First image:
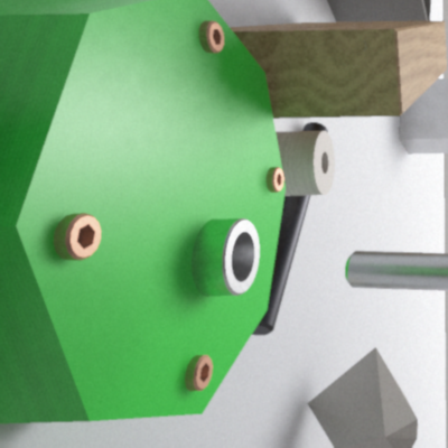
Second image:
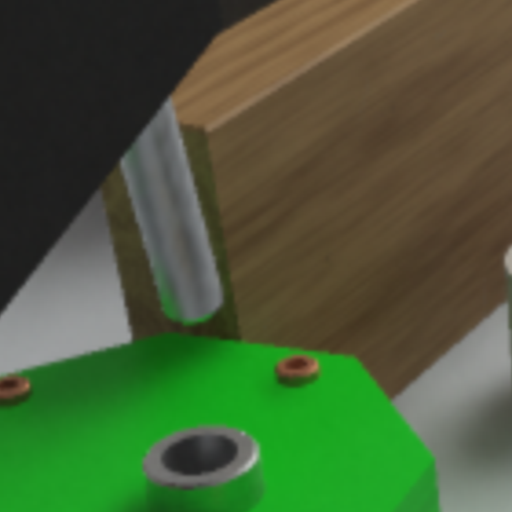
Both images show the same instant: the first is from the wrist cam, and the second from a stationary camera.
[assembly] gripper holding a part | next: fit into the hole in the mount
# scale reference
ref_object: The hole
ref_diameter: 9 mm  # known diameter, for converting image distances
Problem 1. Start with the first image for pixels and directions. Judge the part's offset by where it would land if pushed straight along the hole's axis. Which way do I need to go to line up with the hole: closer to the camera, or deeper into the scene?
Closer to the camera.

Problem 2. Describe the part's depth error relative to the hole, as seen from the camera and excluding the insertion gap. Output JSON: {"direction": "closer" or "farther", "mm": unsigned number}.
{"direction": "farther", "mm": 1.6}

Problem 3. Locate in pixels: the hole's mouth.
[243, 256]

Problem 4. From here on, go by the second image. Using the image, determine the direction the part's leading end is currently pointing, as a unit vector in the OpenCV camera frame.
[0.16, 0.72, 0.68]

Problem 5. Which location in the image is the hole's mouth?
[199, 454]

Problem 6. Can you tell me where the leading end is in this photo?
[195, 311]

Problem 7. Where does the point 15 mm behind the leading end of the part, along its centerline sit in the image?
[161, 188]

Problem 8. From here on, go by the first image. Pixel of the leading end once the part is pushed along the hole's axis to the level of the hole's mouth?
[246, 271]

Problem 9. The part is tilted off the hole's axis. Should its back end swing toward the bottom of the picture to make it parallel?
no

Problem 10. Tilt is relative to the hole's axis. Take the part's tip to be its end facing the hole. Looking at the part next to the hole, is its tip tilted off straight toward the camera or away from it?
Its tip is tilted off away from the camera.

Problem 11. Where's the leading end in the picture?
[349, 268]

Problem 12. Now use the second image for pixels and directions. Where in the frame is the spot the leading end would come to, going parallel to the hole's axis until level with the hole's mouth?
[222, 458]

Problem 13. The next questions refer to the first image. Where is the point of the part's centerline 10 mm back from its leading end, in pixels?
[403, 270]

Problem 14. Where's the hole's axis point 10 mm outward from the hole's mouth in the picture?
[299, 255]

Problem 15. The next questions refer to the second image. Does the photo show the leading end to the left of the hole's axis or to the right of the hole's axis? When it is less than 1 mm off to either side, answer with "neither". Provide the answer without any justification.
right

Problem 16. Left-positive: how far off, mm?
-2.5 mm
